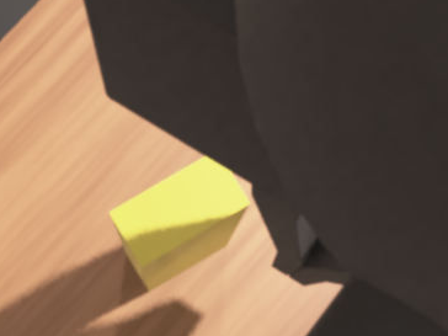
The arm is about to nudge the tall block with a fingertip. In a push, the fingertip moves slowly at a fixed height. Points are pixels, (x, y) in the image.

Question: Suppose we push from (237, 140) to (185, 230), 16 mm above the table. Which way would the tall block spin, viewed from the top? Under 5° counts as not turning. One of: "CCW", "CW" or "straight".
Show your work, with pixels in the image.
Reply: In the image, it goes mostly down.
The center of mass is at (177, 232). Projected to the push's height, it's at (176, 244).
The push's line passes through the center of mass.
Pushing down, through the center of mass, slides it with almost no turn.
Answer: straight
